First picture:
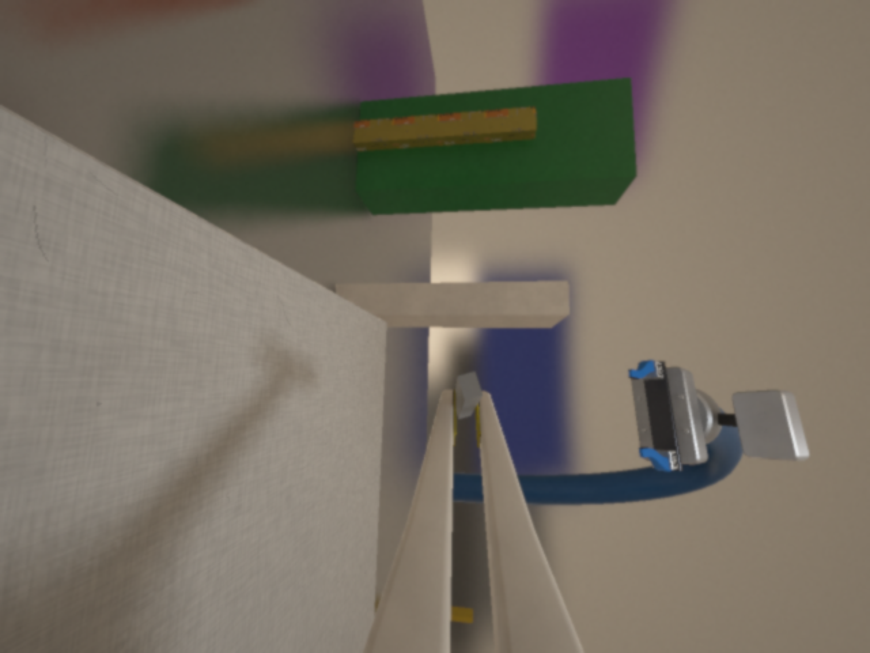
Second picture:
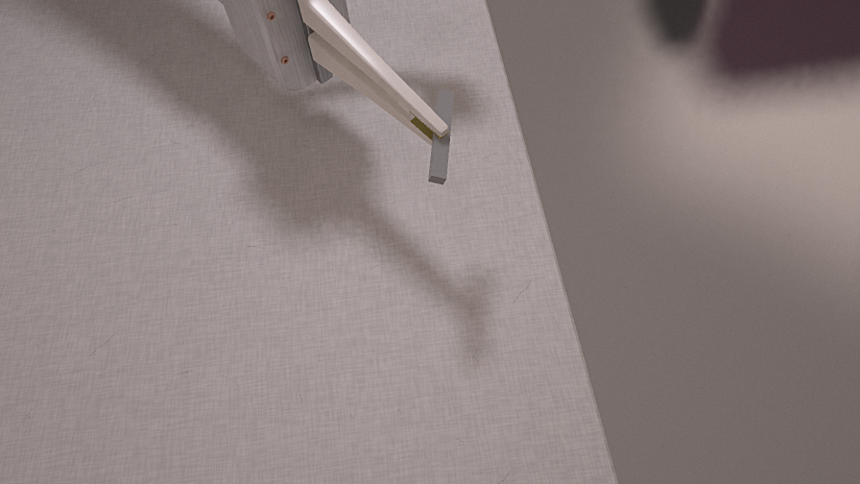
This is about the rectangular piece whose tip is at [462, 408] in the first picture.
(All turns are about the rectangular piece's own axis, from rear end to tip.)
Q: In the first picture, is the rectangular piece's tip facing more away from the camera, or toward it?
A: away

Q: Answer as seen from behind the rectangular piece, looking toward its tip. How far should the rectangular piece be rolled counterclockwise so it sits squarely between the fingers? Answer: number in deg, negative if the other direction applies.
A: -18.5

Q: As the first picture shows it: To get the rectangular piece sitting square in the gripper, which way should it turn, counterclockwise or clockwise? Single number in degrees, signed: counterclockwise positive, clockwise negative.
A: -18.5

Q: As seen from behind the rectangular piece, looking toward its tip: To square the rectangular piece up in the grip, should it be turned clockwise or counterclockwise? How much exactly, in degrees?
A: clockwise, 18.5 degrees

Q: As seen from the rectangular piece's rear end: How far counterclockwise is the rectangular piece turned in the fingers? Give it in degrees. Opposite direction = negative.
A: 18.5
